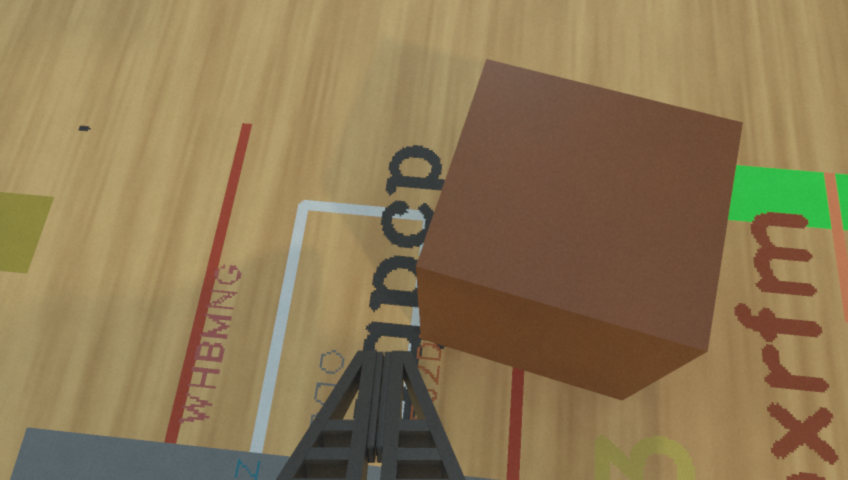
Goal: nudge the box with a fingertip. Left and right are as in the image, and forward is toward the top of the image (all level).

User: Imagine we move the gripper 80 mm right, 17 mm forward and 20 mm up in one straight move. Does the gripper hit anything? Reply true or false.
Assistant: false

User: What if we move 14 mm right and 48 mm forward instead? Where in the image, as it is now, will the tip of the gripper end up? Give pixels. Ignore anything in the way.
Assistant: (449, 154)

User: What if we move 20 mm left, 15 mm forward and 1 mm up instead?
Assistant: (294, 289)

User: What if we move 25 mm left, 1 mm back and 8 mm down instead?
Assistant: (272, 372)

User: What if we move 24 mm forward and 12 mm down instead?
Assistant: (390, 267)

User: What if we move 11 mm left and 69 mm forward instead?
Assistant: (348, 81)

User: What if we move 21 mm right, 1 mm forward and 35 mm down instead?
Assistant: (476, 383)

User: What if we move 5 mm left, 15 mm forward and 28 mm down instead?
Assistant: (373, 323)
